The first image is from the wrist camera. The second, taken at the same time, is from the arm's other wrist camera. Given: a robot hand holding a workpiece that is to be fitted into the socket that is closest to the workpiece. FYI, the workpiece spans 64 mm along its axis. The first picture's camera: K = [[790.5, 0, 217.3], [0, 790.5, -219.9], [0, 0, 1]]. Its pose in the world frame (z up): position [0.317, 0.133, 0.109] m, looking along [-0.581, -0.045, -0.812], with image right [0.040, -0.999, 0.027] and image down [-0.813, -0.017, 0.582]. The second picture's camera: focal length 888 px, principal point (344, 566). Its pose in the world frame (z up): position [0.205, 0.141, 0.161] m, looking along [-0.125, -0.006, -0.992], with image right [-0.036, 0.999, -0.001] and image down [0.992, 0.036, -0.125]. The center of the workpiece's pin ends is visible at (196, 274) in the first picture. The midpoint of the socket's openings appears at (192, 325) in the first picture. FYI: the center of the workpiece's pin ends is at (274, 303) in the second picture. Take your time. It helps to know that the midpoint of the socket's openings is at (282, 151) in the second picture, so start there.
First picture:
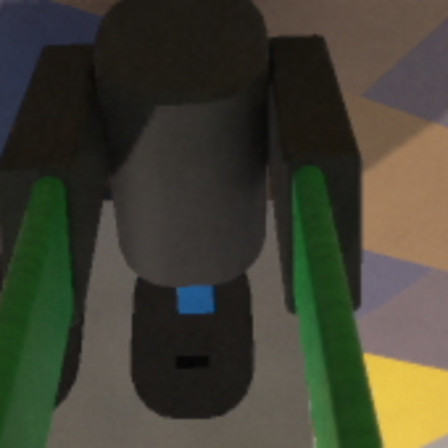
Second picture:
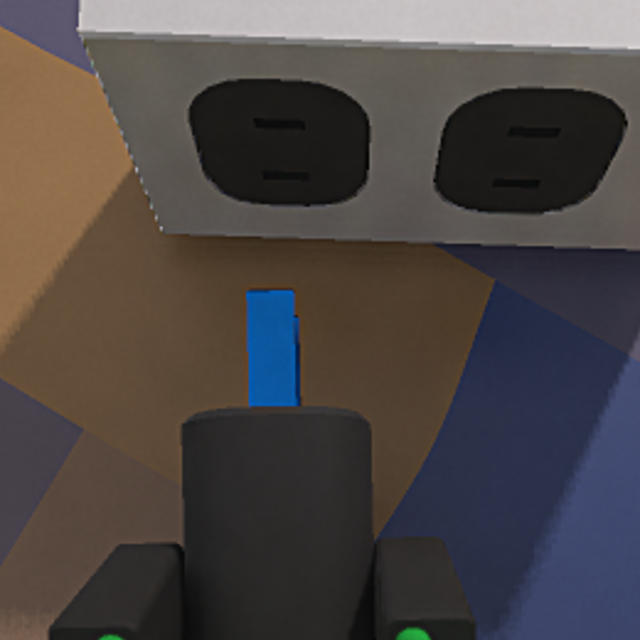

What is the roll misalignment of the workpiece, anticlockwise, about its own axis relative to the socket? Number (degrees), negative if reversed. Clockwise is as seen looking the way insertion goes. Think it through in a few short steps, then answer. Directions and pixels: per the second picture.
Across its tip, its midline runs from (252, 304) to (296, 303)
Matched to the socket, that would run from (252, 304) to (296, 303)
So it's rolled about 0°
Answer: 0
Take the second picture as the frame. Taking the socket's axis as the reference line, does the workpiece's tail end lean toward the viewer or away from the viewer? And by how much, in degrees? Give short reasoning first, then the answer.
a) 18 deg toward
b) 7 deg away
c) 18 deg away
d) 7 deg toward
Tip at (274, 303)
30 mm back along its center line: (279, 514)
If it were straight, that would be at (264, 511)
The difference has a component of 4.5 px away from the viewer
At about 1.29 px/mm, that's 4.5 / 1.29 = 3.5 mm
Its tail end leans asin(3.5 / 30) = 7° that way, so its tip points toward the viewer
Answer: b
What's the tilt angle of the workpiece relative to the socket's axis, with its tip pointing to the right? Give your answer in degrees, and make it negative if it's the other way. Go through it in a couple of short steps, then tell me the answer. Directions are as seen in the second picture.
Tip at (274, 303)
30 mm back along its center line: (279, 514)
If it were straight, that would be at (264, 511)
The difference has a component of 15.4 px to the right
At about 7.16 px/mm, that's 15.4 / 7.16 = 2.2 mm
Its tail end leans asin(2.2 / 30) = 4° that way, so its tip points to the left
Answer: -4
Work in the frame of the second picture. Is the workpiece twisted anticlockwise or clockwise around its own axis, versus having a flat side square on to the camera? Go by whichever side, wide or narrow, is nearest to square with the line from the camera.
anticlockwise
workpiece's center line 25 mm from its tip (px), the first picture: (190, 192)
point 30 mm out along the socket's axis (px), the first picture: (195, 259)
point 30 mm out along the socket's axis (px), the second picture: (273, 349)
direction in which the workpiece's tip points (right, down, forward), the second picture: [-0.02, -1.00, 0.00]
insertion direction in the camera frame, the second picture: [0.04, -0.99, 0.12]
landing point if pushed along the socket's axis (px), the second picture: (281, 152)
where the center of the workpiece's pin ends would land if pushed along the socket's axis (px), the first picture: (193, 324)
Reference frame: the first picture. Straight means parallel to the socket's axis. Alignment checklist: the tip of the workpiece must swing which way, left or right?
left
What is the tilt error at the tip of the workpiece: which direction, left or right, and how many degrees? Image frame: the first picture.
Right, 4°
